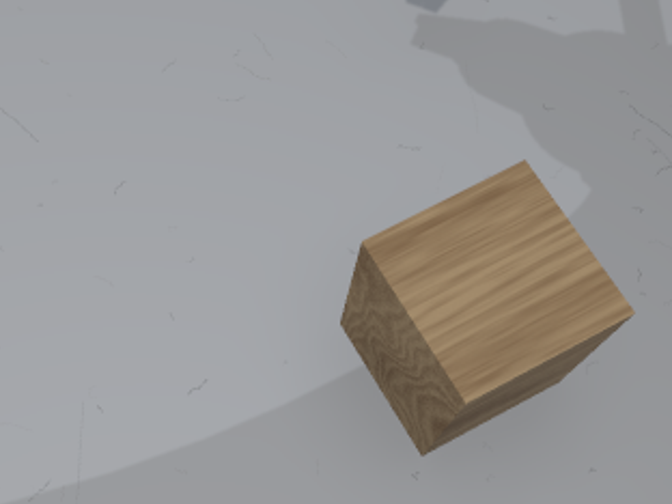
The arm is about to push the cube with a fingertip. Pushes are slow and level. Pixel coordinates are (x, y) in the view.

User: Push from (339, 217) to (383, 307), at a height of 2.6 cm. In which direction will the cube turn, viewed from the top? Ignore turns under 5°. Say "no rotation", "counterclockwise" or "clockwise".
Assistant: counterclockwise
